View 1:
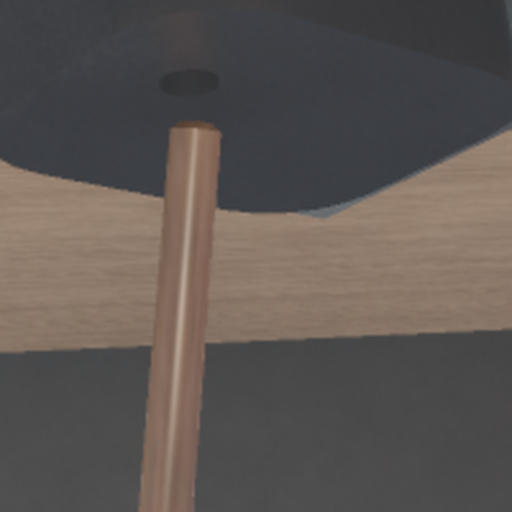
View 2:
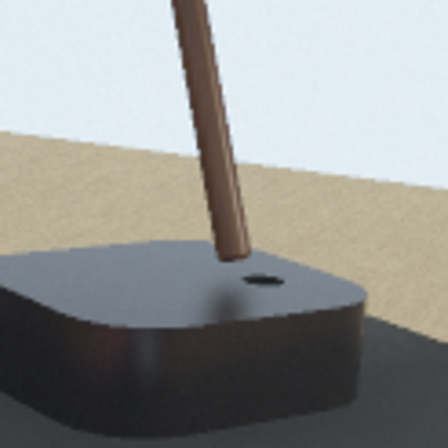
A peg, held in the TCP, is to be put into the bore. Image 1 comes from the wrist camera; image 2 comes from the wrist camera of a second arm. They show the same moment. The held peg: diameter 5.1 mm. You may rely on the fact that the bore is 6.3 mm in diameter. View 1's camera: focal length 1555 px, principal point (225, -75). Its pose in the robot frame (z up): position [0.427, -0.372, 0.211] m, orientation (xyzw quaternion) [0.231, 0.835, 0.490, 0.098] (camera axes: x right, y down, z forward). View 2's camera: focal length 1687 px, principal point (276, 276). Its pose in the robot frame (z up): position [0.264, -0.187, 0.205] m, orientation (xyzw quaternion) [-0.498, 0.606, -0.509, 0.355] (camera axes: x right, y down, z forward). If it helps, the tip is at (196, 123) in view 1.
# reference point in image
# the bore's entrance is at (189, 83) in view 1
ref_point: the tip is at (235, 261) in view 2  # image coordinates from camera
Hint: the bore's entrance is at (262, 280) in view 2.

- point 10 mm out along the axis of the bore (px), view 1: (195, 180)
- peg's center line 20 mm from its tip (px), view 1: (179, 331)
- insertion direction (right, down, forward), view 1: [-0.06, -0.86, 0.50]
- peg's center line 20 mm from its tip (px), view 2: (210, 125)
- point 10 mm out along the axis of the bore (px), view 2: (268, 213)
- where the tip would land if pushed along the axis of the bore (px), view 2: (234, 277)
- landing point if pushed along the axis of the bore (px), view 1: (194, 100)

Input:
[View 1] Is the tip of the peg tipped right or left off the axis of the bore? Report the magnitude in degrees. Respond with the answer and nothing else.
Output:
8 deg right

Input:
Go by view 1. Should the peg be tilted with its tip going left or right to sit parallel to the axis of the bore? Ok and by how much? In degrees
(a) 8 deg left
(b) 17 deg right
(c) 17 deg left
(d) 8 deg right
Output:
a

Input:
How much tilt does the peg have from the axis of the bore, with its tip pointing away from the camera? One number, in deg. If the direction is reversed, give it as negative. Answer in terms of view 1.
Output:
-17

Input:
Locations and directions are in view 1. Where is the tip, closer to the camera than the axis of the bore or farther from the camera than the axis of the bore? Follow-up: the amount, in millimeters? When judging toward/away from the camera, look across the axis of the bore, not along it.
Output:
4 mm farther

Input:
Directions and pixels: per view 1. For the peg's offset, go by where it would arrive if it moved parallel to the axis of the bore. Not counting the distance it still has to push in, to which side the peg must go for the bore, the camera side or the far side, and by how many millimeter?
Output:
To the camera side, 4 mm.

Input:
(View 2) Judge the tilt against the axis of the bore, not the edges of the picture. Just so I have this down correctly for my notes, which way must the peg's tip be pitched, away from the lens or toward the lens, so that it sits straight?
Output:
Away

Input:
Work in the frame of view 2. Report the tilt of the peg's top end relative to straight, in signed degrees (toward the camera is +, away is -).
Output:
-12°
